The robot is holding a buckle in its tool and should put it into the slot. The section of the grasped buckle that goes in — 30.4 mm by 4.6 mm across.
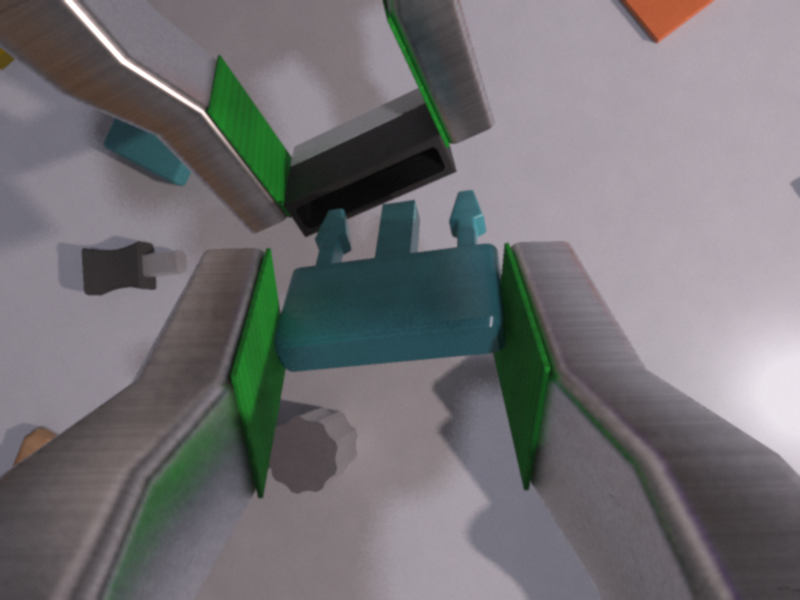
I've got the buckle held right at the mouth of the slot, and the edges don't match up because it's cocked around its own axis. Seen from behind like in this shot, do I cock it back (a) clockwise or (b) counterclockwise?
b

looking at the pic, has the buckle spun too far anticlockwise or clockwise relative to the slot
clockwise

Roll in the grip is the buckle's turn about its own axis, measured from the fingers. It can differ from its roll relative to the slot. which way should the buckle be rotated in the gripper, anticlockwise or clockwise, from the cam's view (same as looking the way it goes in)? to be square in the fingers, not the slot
clockwise

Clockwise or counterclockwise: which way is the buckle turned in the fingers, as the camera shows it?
counterclockwise

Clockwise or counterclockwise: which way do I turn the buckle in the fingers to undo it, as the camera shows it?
clockwise

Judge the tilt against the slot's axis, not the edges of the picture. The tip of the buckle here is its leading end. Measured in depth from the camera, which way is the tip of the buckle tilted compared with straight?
Toward the camera

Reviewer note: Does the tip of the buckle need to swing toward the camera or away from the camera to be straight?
The tip needs to swing 6° away from the camera.

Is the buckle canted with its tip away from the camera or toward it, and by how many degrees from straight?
Tip toward the camera, 6°

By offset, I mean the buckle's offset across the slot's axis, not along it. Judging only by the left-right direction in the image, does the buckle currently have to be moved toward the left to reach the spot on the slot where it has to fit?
Yes

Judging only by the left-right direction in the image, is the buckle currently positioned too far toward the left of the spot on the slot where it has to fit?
No

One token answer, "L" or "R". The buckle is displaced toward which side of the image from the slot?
R

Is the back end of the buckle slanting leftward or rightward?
It slants leftward.

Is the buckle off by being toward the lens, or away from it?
Toward the lens, 1.9 mm.

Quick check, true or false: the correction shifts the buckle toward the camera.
False

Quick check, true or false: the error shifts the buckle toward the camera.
True
